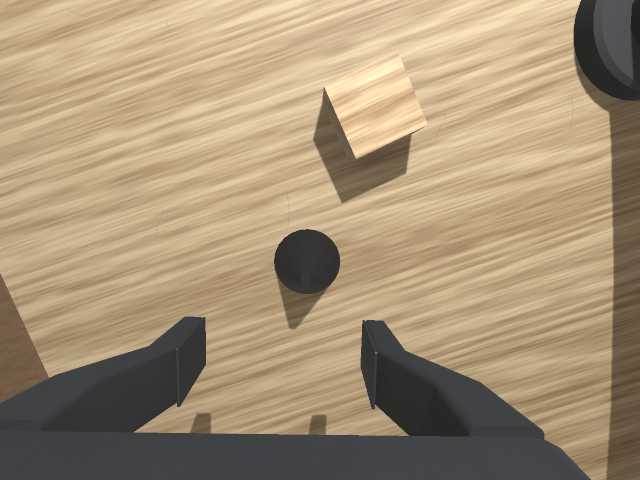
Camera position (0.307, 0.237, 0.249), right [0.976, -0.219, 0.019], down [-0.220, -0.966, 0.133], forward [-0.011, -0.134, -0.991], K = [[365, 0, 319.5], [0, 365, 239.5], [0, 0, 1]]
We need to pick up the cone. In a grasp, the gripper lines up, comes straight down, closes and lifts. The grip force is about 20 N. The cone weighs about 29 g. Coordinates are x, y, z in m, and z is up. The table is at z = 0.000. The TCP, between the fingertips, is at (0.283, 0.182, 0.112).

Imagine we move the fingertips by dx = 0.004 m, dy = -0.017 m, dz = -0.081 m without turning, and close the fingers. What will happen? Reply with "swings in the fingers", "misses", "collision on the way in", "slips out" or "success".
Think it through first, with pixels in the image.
Open fingertips: (257, 312) and (355, 314)
Their height above the table: 0.031 m
Way in: clear.
Between the pads: nothing. They close 0.006 m to the side of it.
Answer: misses

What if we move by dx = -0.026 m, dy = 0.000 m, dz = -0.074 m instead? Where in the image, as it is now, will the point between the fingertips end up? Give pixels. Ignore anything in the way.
(251, 300)

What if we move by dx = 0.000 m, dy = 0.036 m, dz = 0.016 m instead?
(255, 262)
